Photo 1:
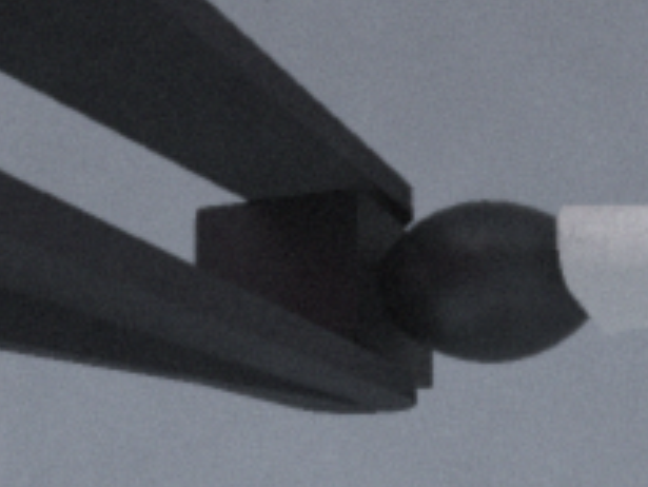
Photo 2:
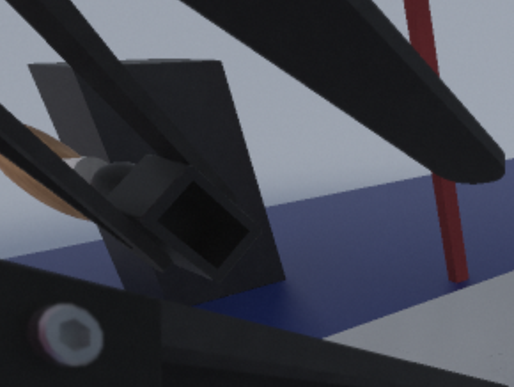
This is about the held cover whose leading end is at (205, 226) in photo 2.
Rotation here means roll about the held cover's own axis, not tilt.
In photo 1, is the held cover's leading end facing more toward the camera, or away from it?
Away
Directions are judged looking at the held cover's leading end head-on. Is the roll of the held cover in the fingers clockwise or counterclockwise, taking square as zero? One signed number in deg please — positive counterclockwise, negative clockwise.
5
